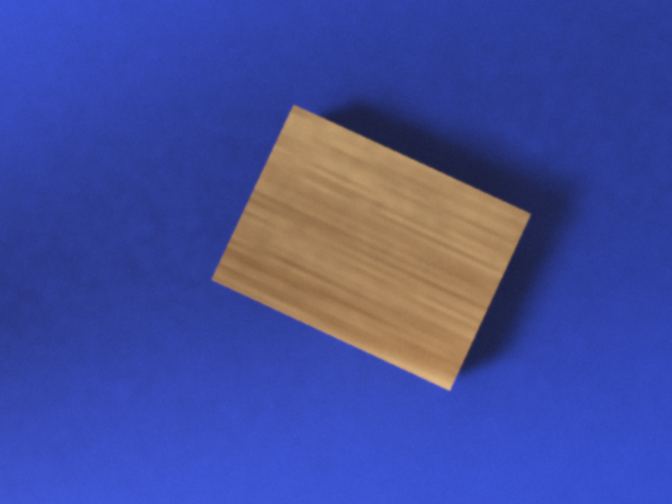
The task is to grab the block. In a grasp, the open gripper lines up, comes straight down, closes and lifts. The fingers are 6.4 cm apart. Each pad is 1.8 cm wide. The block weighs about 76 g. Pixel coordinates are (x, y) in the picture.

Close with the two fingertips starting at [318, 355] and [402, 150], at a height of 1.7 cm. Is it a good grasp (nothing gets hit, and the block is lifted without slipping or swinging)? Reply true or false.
true
